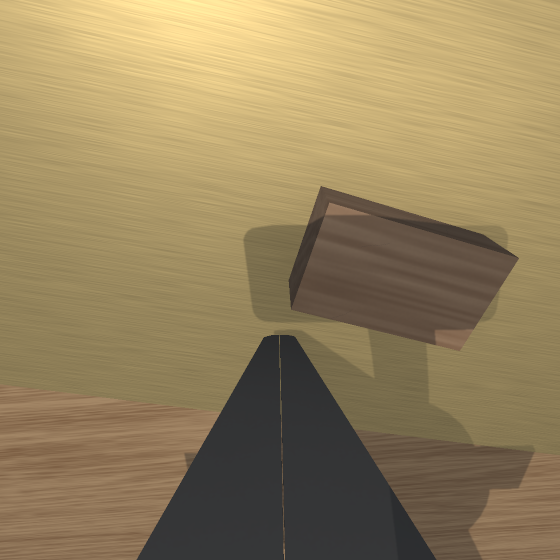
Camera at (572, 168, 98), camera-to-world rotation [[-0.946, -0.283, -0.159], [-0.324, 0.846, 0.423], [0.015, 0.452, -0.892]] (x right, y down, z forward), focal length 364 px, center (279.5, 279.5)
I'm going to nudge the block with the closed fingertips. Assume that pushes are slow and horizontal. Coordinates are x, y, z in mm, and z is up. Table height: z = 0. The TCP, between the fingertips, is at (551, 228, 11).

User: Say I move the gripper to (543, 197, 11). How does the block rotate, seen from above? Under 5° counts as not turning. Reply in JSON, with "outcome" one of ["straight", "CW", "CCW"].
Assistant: {"outcome": "CW"}
